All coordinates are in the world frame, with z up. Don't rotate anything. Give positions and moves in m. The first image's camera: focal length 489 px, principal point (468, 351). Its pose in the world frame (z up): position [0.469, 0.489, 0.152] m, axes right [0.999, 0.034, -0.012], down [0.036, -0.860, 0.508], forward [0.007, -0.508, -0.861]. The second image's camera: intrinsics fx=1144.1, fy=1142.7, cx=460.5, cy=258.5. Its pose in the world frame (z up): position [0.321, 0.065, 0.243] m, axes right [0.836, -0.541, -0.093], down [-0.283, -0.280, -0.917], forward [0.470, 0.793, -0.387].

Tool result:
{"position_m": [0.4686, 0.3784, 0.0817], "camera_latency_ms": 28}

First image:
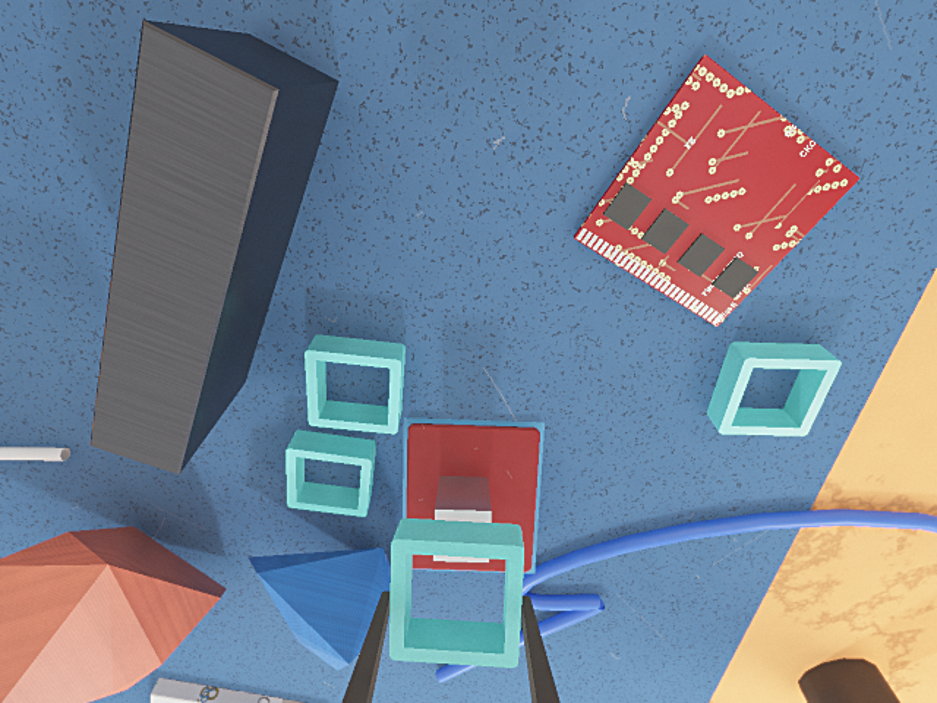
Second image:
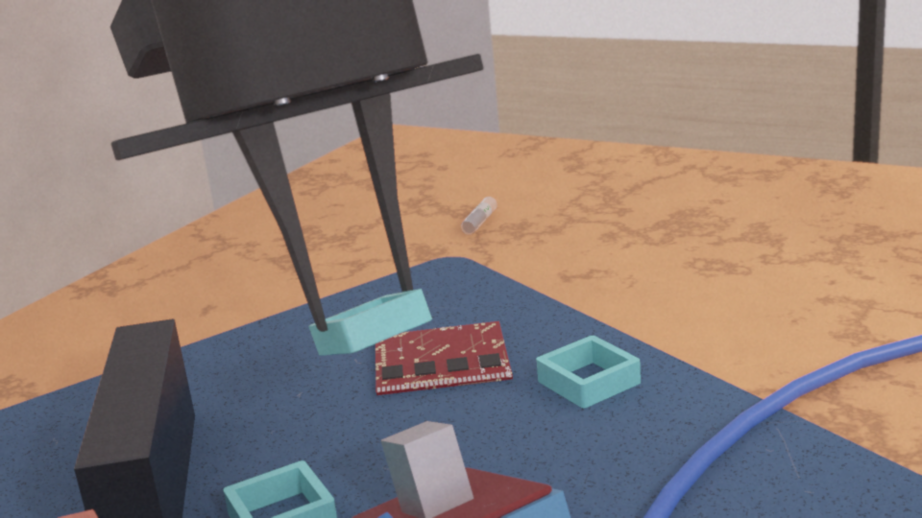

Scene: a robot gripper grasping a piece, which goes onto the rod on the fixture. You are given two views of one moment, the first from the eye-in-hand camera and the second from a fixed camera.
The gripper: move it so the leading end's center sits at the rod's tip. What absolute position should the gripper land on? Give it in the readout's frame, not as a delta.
[0.4695, 0.3591, 0.0536]
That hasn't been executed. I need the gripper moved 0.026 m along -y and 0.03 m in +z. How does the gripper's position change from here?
[0.0000, -0.0260, 0.0300]
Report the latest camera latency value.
28 ms
